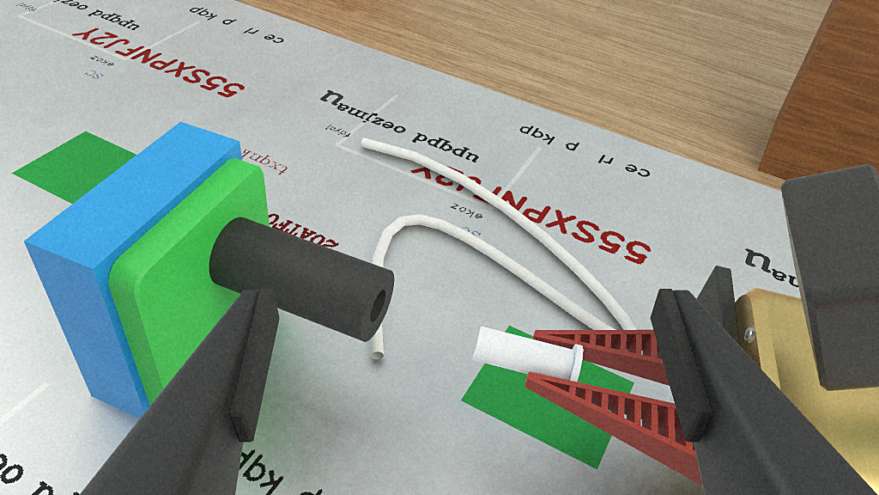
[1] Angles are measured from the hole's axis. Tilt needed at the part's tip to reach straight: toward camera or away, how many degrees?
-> Away, 9°
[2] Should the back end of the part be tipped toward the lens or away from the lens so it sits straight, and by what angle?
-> Toward the lens, 9°
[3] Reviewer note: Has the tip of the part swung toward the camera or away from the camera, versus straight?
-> The tip has swung 9° toward the camera.
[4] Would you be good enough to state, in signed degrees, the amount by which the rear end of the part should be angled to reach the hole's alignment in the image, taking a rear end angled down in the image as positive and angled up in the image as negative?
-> +6°
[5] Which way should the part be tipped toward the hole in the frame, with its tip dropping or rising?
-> rising
